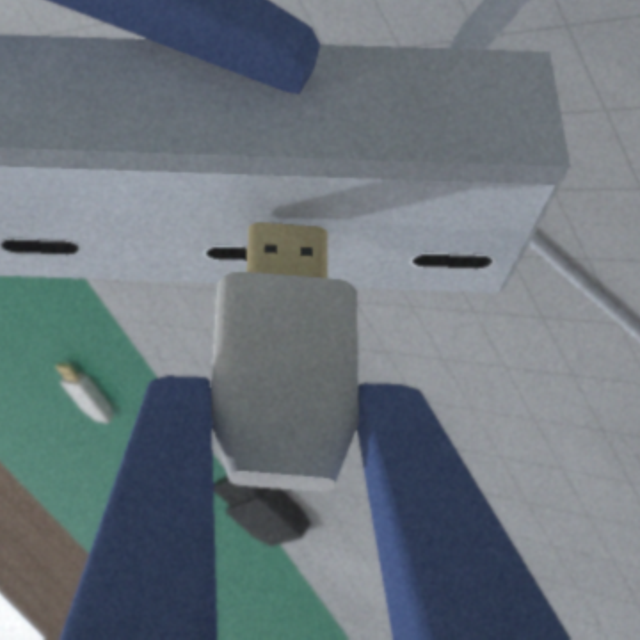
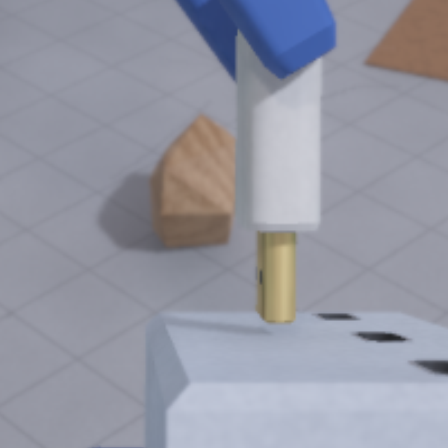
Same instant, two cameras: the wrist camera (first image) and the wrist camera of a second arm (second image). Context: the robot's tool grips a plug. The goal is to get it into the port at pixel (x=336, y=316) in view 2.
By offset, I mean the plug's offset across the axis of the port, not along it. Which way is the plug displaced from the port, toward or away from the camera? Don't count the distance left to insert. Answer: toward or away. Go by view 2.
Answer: toward
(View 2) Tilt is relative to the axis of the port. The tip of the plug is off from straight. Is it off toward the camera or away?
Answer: away
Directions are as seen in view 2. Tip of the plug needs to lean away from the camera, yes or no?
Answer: No
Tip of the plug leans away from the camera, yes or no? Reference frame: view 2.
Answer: Yes
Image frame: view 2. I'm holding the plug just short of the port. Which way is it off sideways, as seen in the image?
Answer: Left.
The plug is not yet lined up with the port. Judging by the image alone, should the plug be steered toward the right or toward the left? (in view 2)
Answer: Toward the right
